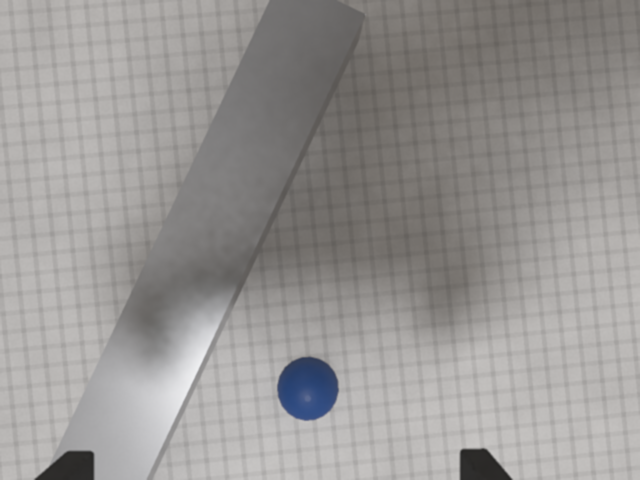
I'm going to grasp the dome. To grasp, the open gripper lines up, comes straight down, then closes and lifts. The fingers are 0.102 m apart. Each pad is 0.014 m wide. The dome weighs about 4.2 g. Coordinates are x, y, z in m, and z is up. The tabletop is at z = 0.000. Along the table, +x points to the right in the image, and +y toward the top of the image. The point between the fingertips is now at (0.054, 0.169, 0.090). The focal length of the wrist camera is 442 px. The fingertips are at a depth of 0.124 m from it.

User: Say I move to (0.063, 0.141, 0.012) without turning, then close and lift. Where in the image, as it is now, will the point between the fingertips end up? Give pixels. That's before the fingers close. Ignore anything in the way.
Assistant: (311, 447)

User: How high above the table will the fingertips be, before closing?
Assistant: 0.012 m

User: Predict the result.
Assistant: The fingers miss it, and close on air.
